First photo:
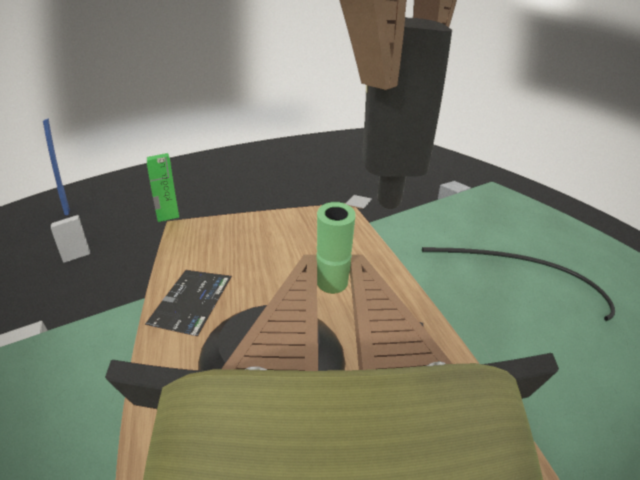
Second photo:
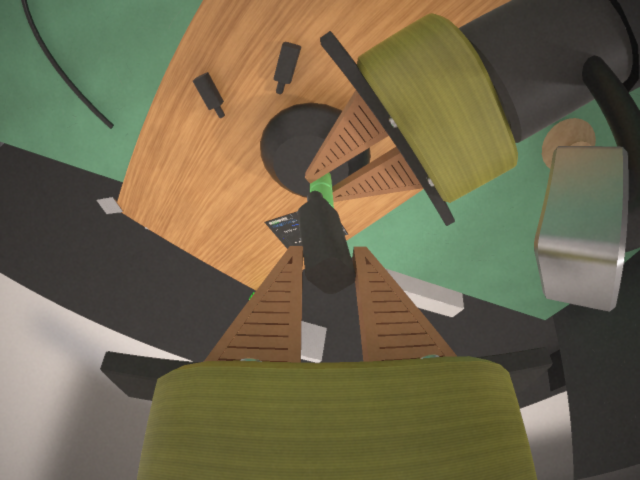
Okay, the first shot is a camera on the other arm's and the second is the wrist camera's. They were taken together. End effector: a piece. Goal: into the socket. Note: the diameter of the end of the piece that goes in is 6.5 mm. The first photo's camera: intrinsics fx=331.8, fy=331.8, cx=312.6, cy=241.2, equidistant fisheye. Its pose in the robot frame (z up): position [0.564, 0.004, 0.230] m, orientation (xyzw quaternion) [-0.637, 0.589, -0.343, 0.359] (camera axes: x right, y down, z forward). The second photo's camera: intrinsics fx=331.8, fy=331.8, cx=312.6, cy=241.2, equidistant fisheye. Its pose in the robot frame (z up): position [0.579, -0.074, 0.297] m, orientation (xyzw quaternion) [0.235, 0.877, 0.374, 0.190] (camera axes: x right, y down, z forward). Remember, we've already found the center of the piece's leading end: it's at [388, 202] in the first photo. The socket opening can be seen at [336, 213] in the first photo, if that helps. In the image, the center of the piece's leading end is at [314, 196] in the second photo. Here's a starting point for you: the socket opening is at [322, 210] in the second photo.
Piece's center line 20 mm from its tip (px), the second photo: [321, 226]
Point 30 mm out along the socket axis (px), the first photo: [341, 110]
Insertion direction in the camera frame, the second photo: [-0.01, -0.68, 0.74]
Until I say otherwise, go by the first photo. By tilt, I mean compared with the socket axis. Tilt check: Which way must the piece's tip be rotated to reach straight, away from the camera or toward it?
The tip must be rotated 6° toward the camera.
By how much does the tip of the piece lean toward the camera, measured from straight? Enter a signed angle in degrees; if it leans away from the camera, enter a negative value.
-6°
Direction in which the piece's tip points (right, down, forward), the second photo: [-0.11, -0.65, 0.75]
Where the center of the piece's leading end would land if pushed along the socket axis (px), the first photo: [384, 226]
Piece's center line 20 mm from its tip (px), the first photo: [398, 133]
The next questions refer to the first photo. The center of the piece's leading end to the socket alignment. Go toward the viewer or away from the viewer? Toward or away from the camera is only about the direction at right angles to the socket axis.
Away
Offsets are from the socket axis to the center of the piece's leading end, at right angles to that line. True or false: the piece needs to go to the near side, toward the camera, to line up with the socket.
False
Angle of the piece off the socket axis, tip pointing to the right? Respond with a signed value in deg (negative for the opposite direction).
1
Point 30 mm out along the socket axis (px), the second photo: [324, 258]
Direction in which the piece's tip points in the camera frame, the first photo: [0.04, 0.67, 0.74]
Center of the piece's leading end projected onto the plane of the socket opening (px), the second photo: [314, 185]
